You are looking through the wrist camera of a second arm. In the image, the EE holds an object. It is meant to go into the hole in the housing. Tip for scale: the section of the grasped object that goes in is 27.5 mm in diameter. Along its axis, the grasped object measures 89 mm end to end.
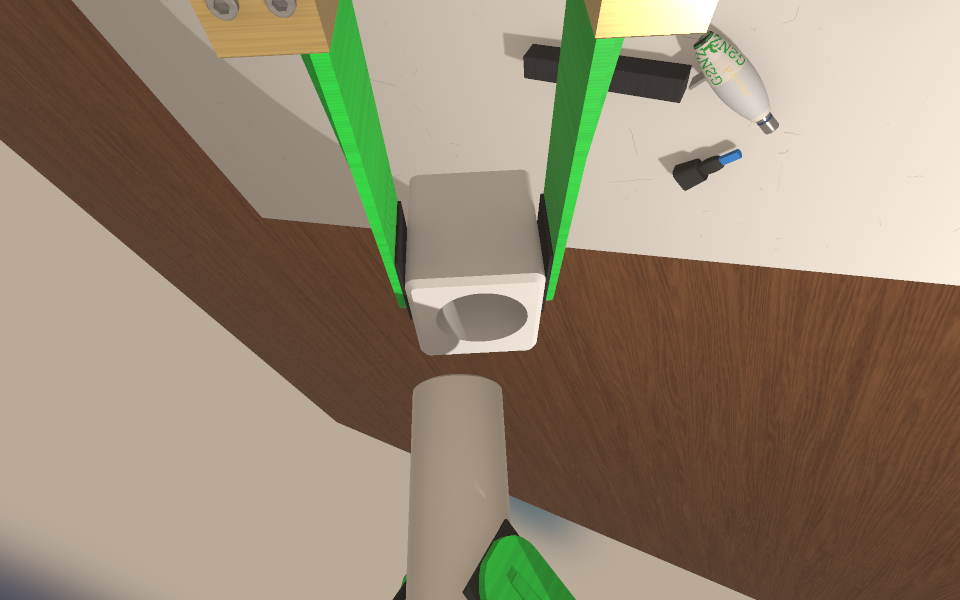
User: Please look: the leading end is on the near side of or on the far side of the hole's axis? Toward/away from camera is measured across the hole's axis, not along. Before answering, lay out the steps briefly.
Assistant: Leading end at (457, 389), hole at (481, 319)
Gap along the axis ≈ 16.3 mm
Pushed straight in, it lands at (456, 343)
Its miss has a component of 23.0 px to the far side
Scale that way ≈ 1.59 px/mm
Offset = 23.0 / 1.59 = 14.5 mm
Final answer: far side

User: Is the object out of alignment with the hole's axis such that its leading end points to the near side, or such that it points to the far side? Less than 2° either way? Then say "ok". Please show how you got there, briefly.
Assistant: If it were straight, the object would be seen about 66° from end-on
It's seen about 69° from end-on
Its tail end leans 69 - 66 = 3° to the far side, so its leading end points to the near side
Final answer: near side
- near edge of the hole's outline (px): (482, 293)
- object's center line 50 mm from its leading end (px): (460, 574)
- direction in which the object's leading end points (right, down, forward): [-0.04, -0.85, 0.53]
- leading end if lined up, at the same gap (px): (484, 367)
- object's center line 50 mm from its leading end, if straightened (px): (462, 573)
